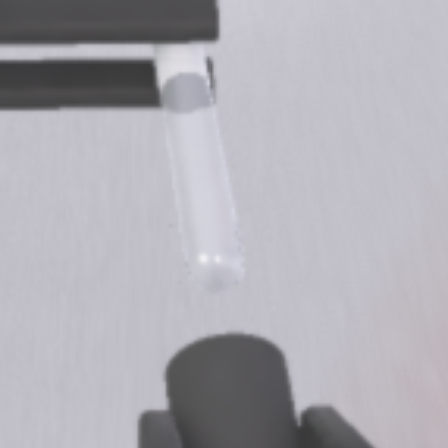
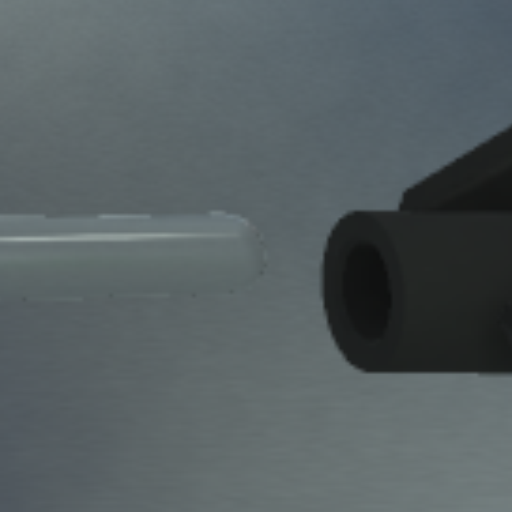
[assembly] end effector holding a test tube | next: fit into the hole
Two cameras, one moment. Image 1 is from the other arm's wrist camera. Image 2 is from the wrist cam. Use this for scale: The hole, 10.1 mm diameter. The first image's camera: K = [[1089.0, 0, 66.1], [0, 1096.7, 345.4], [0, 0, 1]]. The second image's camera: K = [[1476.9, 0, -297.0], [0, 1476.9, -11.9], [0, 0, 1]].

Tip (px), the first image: [219, 284]
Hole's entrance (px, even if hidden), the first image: [225, 371]
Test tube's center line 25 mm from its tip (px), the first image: [198, 165]
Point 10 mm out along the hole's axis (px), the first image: [217, 314]
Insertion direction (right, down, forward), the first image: [0.02, 0.78, -0.62]
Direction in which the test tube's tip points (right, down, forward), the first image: [0.04, 0.76, -0.64]
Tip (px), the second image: [261, 253]
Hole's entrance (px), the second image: [361, 290]
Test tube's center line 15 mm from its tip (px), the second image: [119, 256]
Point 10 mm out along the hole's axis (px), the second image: [268, 289]
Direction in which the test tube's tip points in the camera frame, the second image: [1.00, 0.00, 0.09]
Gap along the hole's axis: 1.2 cm
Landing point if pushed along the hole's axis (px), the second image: [371, 255]
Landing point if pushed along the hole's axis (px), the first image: [228, 351]
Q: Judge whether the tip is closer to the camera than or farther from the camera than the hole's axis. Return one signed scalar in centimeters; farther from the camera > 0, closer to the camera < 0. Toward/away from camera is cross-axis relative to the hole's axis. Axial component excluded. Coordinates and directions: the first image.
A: -0.4
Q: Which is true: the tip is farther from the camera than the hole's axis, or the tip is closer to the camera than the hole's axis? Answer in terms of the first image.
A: Closer
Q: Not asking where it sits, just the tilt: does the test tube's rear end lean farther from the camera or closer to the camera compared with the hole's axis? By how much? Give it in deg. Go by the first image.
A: 1.4 deg farther
